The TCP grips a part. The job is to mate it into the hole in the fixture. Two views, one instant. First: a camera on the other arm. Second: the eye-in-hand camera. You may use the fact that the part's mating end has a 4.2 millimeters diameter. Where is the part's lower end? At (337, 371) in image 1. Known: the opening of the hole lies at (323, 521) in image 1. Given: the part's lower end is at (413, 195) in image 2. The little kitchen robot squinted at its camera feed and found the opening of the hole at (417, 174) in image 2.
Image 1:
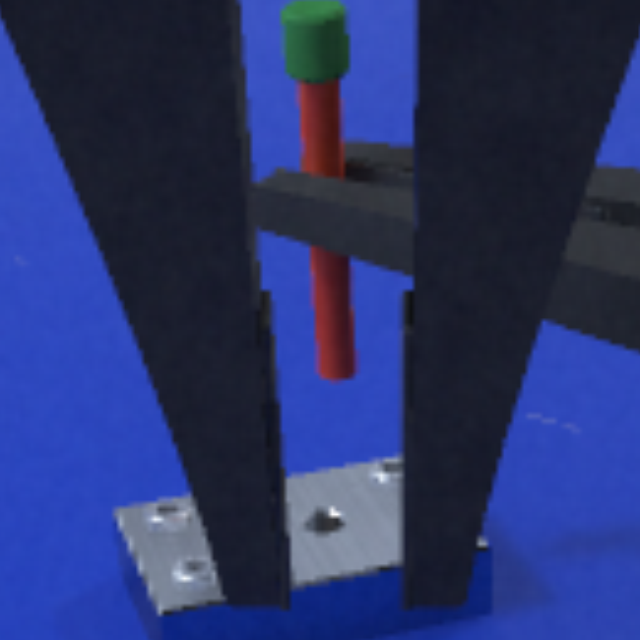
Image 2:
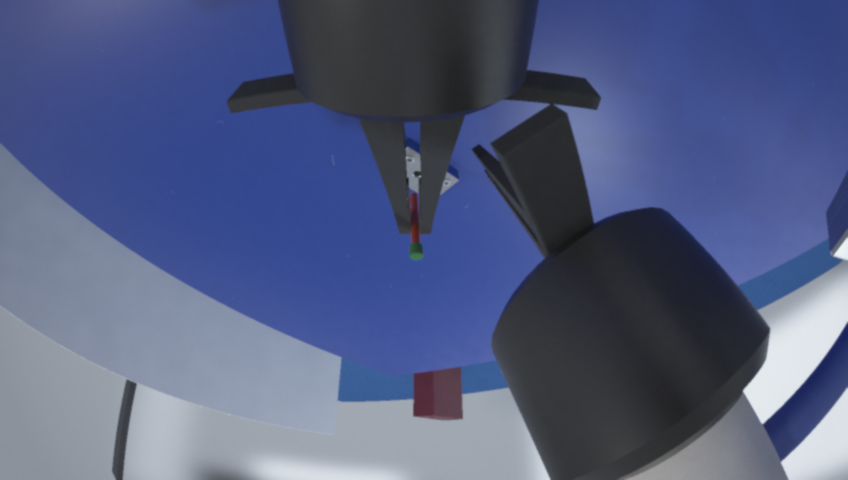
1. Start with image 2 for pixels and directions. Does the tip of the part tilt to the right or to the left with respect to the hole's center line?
left
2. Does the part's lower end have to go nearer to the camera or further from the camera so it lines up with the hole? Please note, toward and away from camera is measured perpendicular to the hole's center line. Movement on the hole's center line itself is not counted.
further
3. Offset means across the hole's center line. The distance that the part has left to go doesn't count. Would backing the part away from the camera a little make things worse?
No
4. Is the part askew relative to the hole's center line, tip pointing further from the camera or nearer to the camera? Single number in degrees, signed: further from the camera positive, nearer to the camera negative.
0
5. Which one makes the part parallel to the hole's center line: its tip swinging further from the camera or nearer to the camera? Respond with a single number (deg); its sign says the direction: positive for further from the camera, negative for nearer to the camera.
0
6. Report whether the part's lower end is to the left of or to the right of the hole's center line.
left
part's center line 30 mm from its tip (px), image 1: (320, 105)
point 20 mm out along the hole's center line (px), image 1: (316, 364)
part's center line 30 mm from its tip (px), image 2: (415, 240)
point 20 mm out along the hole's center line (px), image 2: (416, 199)
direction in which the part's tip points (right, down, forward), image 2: [-0.05, -0.80, 0.60]
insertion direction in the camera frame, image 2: [0.00, -0.80, 0.59]
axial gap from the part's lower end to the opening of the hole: 18.9 mm
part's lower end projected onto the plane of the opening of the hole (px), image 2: (414, 171)
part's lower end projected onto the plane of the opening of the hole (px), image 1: (343, 519)
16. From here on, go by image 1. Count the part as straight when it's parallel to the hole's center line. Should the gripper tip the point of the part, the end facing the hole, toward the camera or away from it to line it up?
Toward the camera
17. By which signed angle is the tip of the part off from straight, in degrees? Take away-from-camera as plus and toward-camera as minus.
+2°
